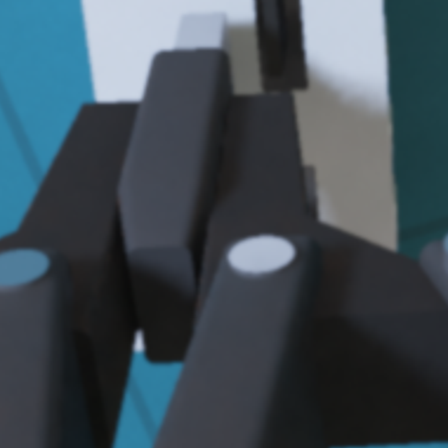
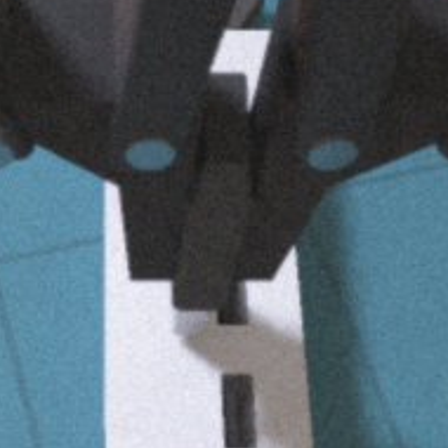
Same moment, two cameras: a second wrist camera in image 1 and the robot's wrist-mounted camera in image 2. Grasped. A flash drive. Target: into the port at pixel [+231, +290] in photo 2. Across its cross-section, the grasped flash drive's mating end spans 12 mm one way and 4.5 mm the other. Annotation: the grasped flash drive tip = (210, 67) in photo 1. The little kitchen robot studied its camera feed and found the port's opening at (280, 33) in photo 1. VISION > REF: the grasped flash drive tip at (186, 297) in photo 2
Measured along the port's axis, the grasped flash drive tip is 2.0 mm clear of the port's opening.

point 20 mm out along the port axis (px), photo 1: (267, 100)
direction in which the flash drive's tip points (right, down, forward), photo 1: [-0.05, -0.53, 0.85]
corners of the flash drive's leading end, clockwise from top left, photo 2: (171, 260), (201, 260), (203, 335), (172, 335)
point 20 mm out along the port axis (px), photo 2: (252, 202)
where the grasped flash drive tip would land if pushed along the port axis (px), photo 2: (185, 305)
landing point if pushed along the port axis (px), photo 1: (212, 61)

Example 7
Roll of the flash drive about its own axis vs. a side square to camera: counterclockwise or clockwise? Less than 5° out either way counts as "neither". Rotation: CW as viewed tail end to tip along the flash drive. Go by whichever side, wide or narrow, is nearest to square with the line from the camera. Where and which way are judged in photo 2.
counterclockwise

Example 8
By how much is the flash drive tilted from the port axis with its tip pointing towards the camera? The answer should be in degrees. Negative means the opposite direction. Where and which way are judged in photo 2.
-7

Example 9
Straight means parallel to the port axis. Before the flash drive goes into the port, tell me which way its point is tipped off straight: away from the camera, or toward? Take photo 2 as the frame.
Away

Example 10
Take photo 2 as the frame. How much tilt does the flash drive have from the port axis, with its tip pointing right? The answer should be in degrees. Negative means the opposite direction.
-2

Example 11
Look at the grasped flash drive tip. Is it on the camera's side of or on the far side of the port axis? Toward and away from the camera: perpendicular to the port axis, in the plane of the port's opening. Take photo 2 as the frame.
camera's side

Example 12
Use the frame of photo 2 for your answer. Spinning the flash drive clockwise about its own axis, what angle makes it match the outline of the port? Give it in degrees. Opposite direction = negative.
0
